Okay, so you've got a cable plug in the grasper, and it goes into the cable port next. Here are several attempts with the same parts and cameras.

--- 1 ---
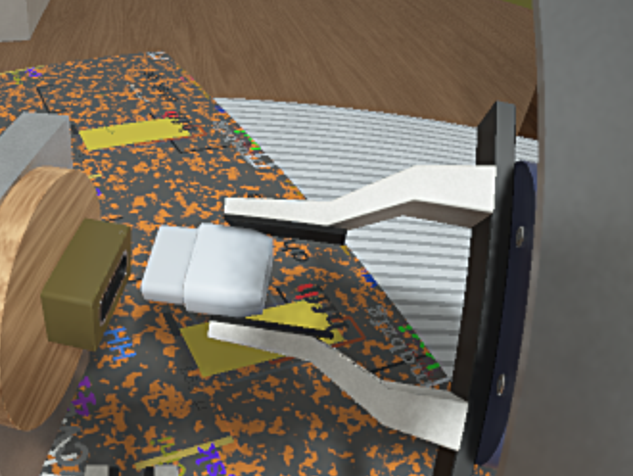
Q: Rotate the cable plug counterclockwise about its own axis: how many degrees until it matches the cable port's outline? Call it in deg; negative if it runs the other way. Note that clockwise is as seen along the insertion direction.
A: -15
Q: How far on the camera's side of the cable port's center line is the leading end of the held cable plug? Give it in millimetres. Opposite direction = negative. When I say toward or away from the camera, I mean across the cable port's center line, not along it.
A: 1.1
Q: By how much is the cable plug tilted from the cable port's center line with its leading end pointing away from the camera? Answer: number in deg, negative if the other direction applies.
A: 7
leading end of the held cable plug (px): [153, 261]
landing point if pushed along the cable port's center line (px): [119, 255]

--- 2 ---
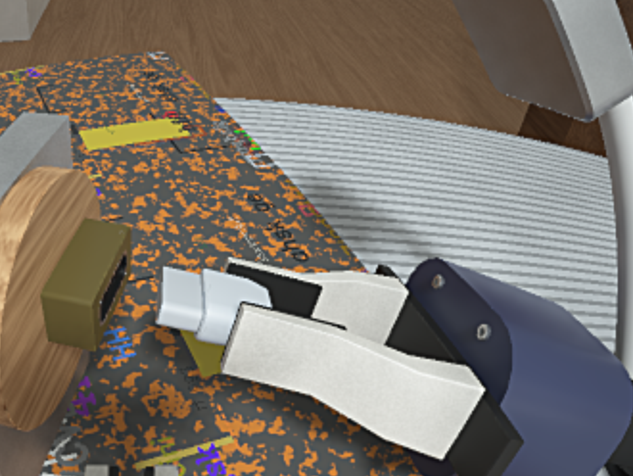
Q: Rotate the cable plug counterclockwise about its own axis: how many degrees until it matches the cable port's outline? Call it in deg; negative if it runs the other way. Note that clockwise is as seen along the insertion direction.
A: 13
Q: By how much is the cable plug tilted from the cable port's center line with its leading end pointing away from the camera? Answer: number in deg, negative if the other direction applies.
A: -16
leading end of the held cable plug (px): [159, 293]
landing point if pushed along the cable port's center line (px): [117, 285]

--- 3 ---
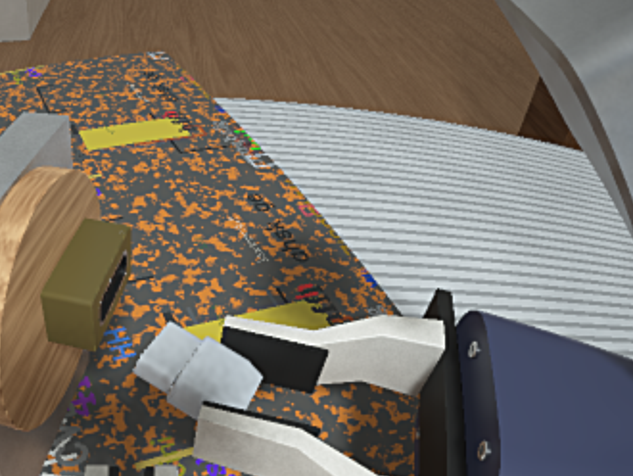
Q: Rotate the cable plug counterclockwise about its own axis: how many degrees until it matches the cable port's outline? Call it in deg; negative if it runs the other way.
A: 13
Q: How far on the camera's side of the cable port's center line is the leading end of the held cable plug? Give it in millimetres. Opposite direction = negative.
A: -5.0
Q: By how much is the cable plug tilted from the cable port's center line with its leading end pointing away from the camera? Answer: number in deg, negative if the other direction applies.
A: 0
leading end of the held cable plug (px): [151, 345]
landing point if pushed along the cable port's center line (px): [107, 336]

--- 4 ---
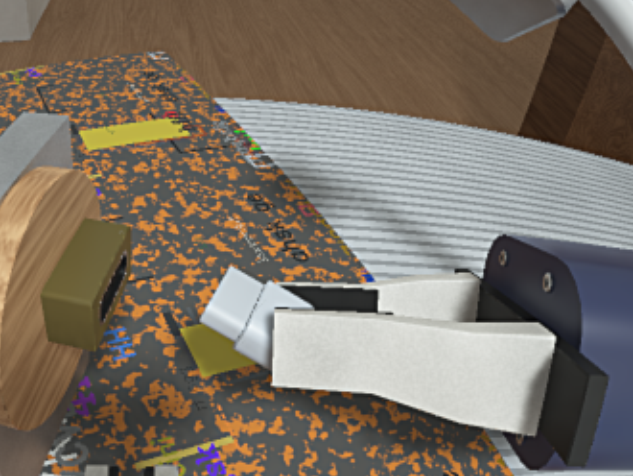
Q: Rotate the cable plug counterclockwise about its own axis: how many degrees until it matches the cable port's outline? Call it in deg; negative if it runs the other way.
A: 5
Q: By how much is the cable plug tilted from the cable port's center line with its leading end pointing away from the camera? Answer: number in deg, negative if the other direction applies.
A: -4
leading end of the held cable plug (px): [215, 292]
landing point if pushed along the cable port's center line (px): [120, 272]

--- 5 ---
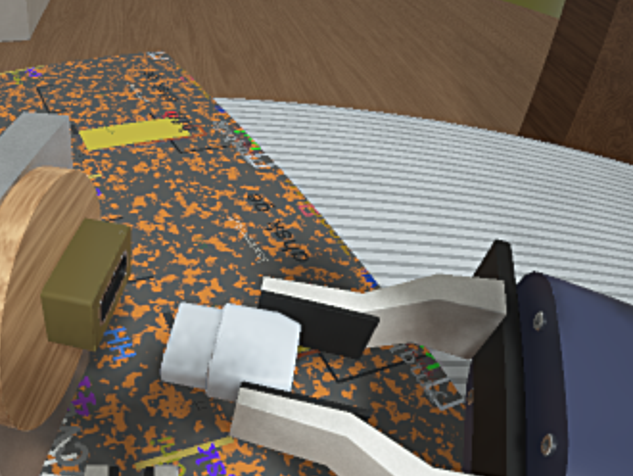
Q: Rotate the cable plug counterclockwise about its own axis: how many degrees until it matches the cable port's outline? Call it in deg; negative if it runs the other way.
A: -6
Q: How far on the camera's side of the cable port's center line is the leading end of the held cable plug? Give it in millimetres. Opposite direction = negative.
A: 11.3
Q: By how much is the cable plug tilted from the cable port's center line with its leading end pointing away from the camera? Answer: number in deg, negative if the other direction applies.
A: 2
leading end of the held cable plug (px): [171, 340]
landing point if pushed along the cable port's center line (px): [95, 323]

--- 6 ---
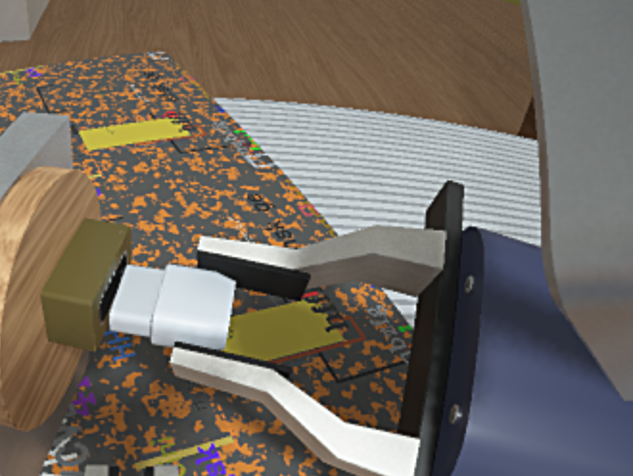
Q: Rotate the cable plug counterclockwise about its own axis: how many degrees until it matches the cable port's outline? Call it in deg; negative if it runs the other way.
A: 0
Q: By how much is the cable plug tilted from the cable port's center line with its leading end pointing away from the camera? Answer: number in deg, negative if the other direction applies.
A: -3
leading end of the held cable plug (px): [118, 296]
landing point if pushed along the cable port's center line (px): [113, 295]

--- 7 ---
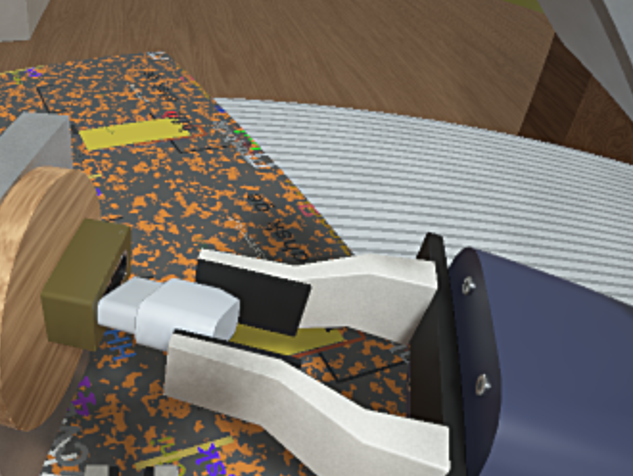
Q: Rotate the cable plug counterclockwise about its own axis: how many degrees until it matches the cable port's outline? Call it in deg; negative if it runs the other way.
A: 20
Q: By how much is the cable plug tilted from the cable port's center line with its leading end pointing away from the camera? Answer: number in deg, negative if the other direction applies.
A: 12
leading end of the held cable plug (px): [117, 299]
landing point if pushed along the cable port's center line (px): [108, 297]
